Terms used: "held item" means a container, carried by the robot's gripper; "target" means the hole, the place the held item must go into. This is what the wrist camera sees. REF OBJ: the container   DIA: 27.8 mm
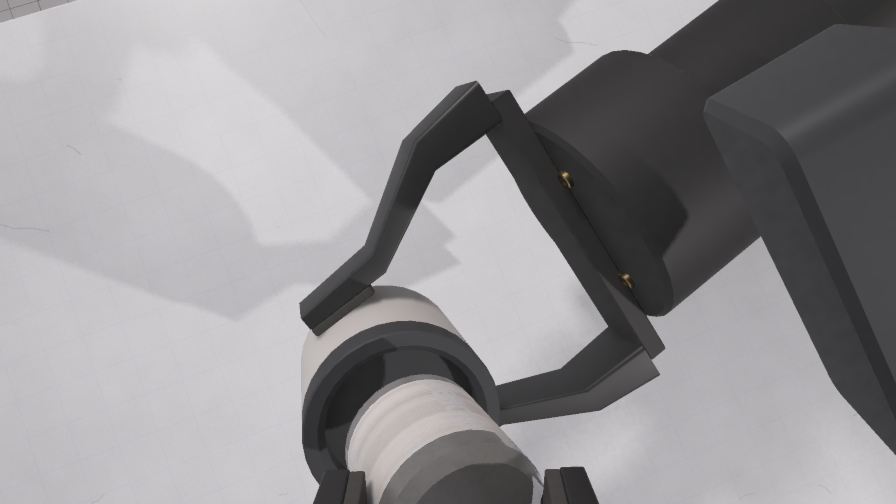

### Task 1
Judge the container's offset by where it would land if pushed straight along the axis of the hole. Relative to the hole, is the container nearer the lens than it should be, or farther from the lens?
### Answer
Nearer

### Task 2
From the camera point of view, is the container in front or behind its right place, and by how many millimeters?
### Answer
In front, 4.5 mm

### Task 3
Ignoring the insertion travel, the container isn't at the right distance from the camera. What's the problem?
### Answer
It's too close to the camera.

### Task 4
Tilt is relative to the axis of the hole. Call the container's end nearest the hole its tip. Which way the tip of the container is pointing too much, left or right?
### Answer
It points too much to the left.

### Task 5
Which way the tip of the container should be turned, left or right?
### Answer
It should be turned to the right.

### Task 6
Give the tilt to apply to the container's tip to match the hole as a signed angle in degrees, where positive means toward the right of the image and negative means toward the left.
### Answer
+7°

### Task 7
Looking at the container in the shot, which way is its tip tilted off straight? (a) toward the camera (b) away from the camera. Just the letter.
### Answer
a

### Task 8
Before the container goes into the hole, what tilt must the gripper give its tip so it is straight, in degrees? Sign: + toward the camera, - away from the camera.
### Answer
-2°

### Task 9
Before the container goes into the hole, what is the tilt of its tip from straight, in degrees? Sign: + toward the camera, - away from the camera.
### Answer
+2°
